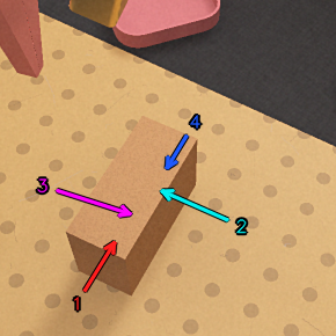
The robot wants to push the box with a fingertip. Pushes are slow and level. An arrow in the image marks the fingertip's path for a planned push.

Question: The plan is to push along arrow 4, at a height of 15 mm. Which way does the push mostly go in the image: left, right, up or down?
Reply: down

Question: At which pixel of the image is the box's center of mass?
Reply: [136, 205]

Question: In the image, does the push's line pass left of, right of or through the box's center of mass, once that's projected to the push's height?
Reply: Through it

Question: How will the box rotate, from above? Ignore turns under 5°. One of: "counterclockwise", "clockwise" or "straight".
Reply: straight
